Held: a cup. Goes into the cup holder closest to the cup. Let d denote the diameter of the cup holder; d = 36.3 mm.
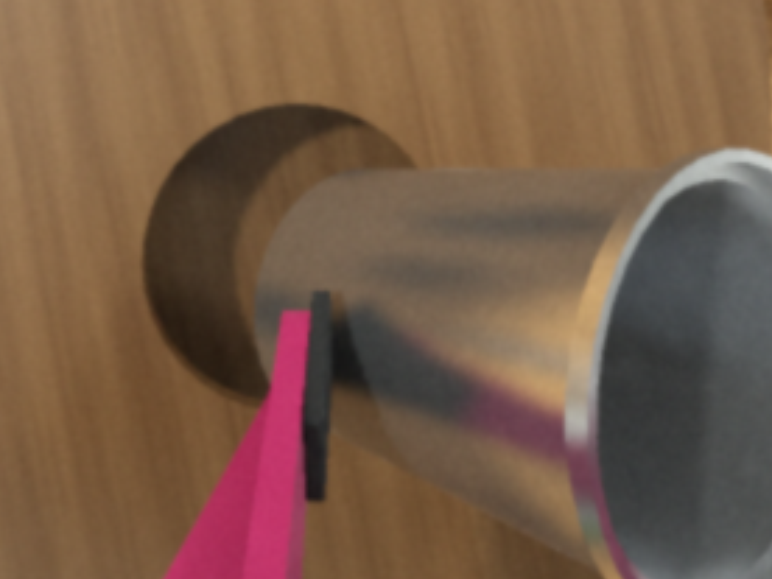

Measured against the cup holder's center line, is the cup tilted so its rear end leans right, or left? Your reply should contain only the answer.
Right
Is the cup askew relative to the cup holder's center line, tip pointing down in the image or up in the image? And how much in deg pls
Down, 1°
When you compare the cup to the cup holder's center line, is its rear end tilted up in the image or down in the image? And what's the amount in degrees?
Up, 1°
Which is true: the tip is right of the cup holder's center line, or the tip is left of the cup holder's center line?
Right
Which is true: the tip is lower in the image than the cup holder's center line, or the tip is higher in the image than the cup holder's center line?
Lower
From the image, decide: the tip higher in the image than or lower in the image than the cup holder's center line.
Lower
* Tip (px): (357, 296)
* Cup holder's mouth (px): (295, 255)
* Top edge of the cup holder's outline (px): (296, 103)
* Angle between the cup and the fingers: 51°
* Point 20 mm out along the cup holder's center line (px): (300, 290)
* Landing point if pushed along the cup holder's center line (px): (347, 268)
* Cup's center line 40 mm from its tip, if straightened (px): (399, 407)
